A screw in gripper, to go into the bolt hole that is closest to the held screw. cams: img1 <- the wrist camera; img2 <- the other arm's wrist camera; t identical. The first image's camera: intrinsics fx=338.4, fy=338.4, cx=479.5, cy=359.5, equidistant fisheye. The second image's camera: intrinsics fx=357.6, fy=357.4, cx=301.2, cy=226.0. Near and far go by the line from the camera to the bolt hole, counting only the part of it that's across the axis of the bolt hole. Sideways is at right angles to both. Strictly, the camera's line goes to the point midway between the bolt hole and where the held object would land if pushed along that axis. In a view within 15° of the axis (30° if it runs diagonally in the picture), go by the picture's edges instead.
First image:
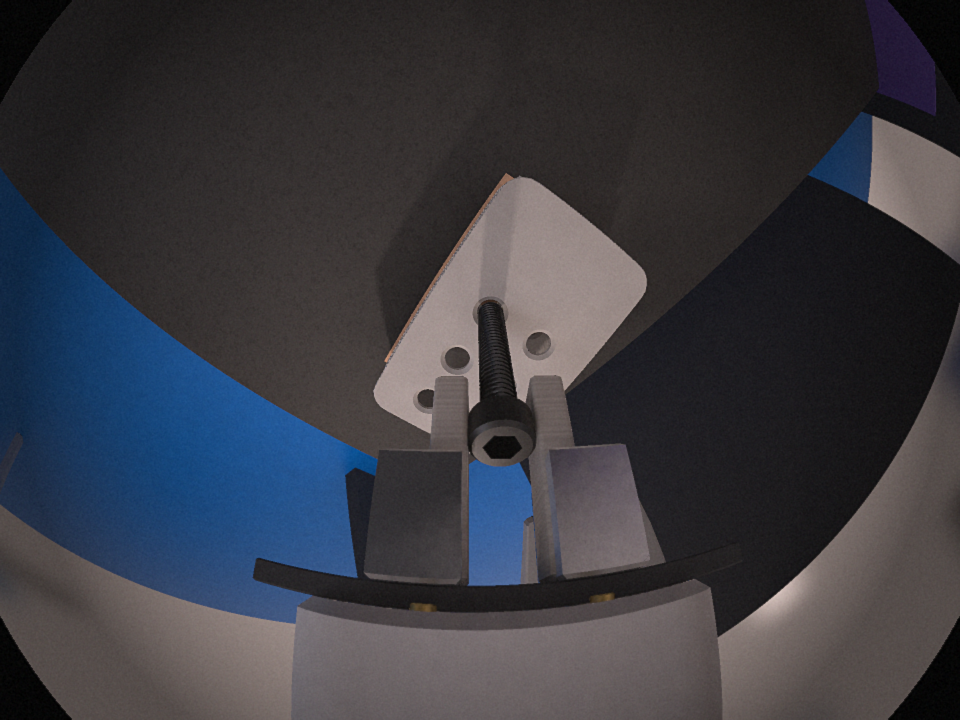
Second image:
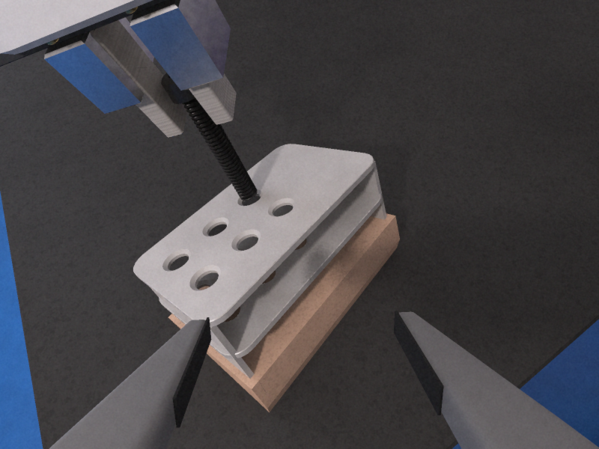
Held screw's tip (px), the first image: (490, 313)
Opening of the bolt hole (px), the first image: (490, 313)
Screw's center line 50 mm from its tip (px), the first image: (496, 379)
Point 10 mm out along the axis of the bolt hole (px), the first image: (491, 320)
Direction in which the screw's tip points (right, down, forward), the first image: [-0.01, -0.56, 0.83]
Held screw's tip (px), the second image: (249, 194)
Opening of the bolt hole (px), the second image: (249, 197)
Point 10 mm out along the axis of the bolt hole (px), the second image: (243, 184)
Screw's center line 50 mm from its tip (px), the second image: (209, 126)
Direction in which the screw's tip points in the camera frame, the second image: [0.31, 0.65, 0.70]
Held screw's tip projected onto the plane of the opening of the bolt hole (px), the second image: (250, 196)
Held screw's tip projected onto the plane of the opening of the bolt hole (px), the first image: (490, 311)
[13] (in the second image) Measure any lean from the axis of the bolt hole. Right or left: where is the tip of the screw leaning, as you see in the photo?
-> right
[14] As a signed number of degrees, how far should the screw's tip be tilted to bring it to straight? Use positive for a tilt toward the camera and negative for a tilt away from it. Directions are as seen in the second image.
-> +7°
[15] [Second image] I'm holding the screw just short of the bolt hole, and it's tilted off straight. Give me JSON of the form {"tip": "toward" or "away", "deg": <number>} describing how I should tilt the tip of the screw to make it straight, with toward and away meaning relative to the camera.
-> {"tip": "toward", "deg": 7}
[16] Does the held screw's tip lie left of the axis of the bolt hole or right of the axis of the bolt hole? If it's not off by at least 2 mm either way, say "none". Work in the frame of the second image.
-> none
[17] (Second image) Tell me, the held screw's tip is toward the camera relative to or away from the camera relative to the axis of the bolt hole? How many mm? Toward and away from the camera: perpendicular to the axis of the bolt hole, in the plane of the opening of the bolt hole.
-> Away, 1 mm
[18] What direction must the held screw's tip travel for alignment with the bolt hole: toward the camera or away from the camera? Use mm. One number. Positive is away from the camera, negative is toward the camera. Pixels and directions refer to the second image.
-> -1
